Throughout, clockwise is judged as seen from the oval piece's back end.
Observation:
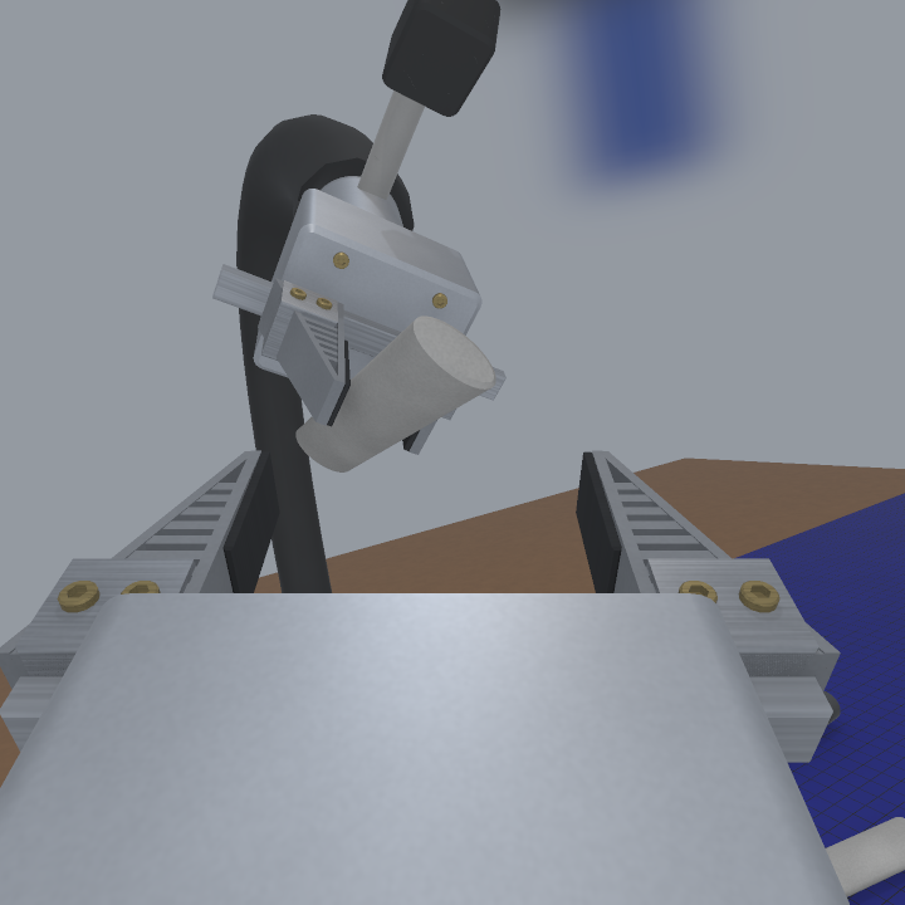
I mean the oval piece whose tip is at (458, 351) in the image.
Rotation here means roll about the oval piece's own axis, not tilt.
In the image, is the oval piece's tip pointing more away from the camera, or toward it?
toward

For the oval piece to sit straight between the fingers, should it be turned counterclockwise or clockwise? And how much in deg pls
20° clockwise
